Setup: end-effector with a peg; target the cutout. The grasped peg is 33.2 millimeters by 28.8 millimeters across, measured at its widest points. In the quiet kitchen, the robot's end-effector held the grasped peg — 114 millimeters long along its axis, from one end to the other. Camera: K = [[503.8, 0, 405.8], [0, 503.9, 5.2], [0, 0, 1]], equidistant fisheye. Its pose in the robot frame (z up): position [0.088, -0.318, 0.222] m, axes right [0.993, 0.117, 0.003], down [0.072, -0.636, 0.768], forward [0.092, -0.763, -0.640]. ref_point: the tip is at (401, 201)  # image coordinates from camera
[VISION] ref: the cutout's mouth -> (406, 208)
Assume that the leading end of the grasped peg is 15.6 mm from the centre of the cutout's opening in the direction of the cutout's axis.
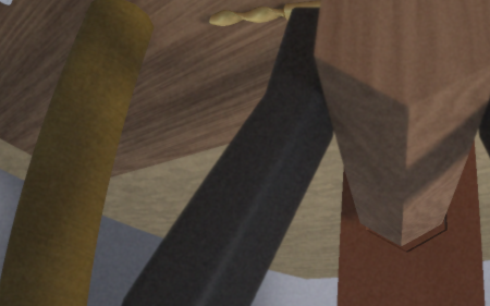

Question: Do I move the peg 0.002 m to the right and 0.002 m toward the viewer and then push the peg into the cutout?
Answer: No. That move goes the wrong way. Swing the peg's back end 2 degrees away from the viewer, pivoting on its tip. Move the peg 0.002 m to the right and 0.002 m away from the viewer. Then guide it straight in.

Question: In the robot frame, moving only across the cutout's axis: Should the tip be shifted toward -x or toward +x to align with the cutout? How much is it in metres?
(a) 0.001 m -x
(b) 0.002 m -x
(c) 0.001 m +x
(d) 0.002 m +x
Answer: d

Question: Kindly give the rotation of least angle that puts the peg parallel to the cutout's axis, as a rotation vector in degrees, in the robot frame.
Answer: [-2, 0, 1]

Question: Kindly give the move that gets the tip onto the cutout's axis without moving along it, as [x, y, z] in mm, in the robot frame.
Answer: [1.9, 0.2, -2.1]

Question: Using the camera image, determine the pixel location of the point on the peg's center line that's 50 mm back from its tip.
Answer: (403, 154)

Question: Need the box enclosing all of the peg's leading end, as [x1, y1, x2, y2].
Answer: [360, 161, 441, 243]

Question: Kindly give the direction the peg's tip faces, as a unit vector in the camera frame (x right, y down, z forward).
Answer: [-0.02, 0.61, 0.80]

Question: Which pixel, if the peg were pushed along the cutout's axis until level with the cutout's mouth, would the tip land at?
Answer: (401, 213)
